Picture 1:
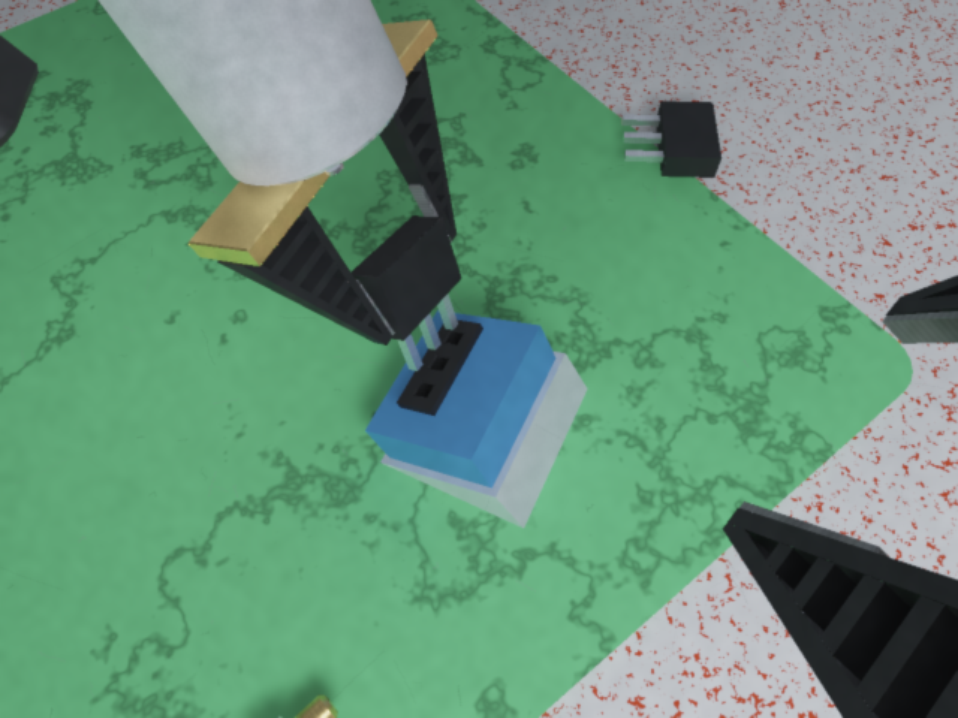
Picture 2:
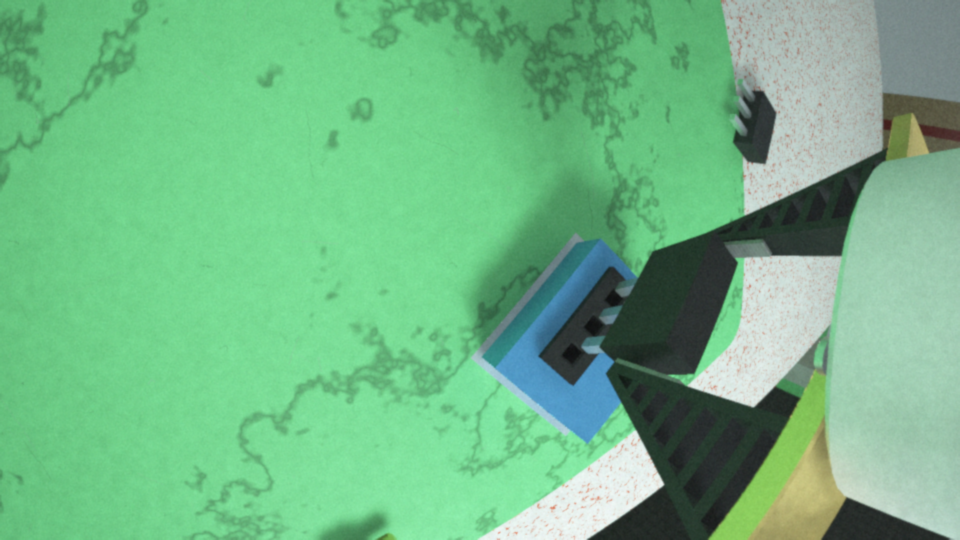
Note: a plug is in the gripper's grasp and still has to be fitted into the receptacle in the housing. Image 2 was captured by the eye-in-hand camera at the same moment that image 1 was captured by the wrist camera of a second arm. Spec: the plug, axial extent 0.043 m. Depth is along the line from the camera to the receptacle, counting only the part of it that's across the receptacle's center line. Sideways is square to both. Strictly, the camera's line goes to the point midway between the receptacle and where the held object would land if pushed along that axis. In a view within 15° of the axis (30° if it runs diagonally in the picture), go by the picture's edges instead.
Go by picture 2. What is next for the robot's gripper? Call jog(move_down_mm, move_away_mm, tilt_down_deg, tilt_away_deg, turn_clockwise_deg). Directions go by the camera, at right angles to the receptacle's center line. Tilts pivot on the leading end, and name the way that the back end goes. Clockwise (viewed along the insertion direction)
jog(3.7, -0.4, 12, -7, 0)
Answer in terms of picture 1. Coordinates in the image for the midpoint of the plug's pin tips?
(434, 346)
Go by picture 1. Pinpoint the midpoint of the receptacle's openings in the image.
(439, 362)
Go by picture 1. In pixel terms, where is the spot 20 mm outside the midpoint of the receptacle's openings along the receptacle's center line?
(415, 328)
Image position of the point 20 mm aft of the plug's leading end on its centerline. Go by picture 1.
(417, 301)
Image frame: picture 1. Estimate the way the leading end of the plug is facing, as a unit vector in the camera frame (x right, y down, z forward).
[0.25, 0.77, 0.59]
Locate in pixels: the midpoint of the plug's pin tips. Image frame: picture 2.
(604, 316)
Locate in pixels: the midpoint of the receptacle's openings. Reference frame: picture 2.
(594, 326)
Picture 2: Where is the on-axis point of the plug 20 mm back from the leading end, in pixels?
(646, 309)
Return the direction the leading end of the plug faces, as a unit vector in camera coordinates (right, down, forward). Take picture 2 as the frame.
[-0.36, 0.19, 0.91]
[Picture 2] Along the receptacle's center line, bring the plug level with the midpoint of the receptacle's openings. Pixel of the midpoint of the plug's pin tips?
(597, 315)
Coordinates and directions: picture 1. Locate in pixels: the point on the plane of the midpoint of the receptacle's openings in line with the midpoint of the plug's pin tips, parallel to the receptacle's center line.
(440, 354)
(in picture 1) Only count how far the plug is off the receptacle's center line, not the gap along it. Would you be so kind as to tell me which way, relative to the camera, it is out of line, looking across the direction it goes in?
Away from the camera
